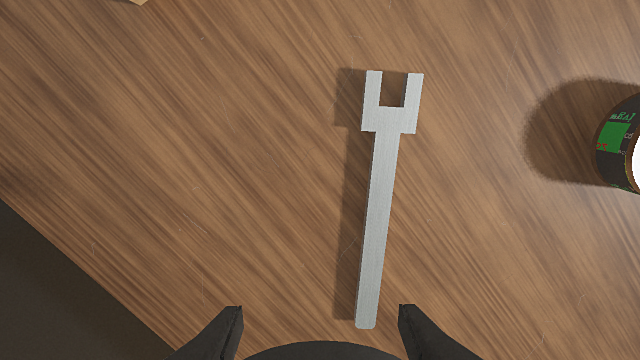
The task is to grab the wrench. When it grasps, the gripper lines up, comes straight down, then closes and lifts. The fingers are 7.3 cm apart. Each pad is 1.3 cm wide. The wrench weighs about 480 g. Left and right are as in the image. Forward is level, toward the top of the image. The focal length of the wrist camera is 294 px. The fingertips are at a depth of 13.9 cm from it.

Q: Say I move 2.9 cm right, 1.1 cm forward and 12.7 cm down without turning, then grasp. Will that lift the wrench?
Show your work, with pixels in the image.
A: Open fingertips: (310, 201) and (394, 200)
Their height above the table: 0.5 cm
Way in: clear.
The fingers overlap it by 0.7 cm from their tips.
Width at the pads: 1.9 cm
Once gripped, the pads press on it head-on.
Weight: about 480 g
Center of mass: (378, 202), 0.2 cm horizontally from the middle of where it's gripped
The pads can hold that.
Answer: Yes.
